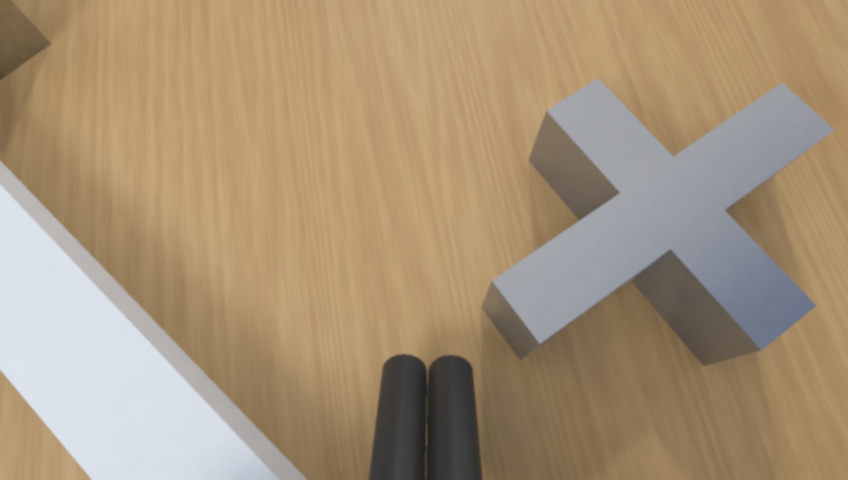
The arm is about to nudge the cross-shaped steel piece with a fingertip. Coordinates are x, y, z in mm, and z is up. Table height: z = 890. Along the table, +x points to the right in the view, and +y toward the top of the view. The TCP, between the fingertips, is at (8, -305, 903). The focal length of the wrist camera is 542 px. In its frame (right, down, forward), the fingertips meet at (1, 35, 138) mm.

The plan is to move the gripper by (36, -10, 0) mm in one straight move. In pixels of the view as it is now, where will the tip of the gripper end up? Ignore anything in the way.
(572, 419)

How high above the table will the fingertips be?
13 mm

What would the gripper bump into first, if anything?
Nothing

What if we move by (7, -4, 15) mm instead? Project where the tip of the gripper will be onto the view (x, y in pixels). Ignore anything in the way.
(456, 386)
